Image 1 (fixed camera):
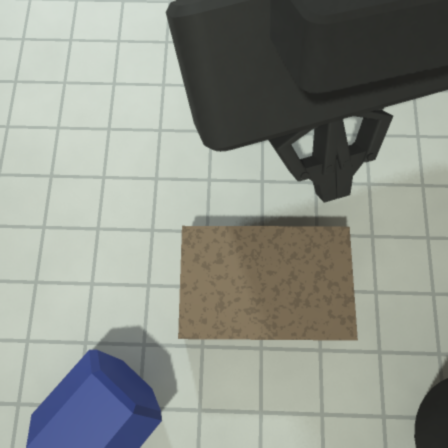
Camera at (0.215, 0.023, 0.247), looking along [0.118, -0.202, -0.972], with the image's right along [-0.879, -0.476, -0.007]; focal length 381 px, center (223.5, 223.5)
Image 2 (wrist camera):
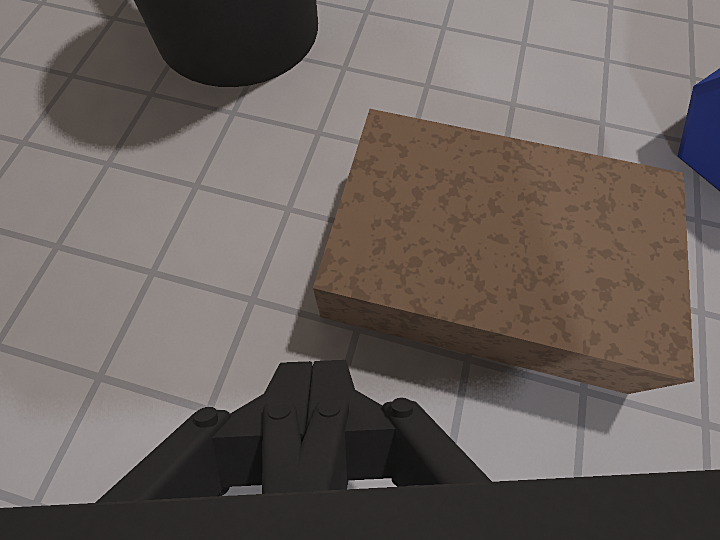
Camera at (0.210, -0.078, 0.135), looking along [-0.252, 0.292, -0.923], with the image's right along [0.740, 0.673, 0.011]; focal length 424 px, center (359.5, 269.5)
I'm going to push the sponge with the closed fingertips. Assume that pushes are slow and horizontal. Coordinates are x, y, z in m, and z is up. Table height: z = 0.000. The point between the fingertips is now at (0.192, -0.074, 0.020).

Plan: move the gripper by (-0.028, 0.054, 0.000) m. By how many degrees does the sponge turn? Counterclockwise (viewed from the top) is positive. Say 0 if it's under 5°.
-33

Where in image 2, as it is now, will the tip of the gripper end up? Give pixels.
(370, 191)
